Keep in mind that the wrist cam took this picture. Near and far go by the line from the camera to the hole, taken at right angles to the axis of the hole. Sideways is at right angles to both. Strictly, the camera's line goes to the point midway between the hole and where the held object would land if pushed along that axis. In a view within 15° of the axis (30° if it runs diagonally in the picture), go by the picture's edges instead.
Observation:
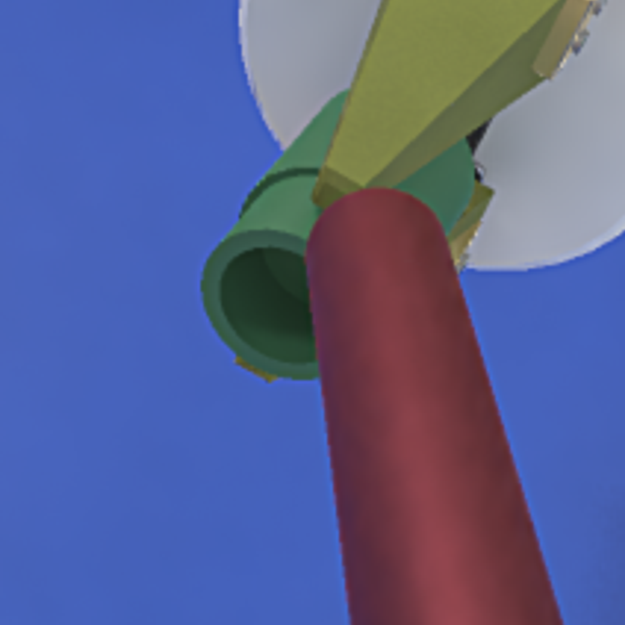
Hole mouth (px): [282, 306]
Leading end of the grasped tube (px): [377, 254]
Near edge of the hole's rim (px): [313, 262]
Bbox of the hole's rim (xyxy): [219, 246, 346, 363]
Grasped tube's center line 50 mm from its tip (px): [411, 416]
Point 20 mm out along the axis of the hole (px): [224, 382]
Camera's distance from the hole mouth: 29.4 cm
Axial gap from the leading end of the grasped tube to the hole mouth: 4 mm
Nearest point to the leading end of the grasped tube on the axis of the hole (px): [269, 322]
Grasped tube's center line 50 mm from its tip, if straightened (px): [224, 468]
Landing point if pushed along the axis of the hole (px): [388, 238]
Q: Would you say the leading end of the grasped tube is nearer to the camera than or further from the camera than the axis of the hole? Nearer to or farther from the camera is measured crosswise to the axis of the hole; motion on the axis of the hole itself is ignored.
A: Nearer
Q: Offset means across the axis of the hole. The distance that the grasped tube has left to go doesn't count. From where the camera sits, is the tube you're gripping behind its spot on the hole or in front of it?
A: In front
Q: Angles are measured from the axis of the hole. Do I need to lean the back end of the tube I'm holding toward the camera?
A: No.
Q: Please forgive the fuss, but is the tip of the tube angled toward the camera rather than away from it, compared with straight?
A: No
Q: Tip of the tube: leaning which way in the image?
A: Left
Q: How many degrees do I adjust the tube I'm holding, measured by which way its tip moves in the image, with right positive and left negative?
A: 16°
